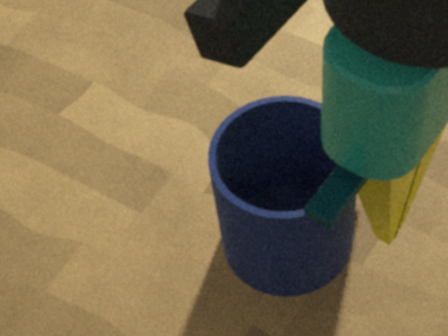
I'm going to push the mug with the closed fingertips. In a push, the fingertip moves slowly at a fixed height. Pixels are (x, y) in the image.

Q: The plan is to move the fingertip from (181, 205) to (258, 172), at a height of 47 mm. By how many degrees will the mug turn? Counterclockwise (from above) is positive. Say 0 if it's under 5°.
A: -28
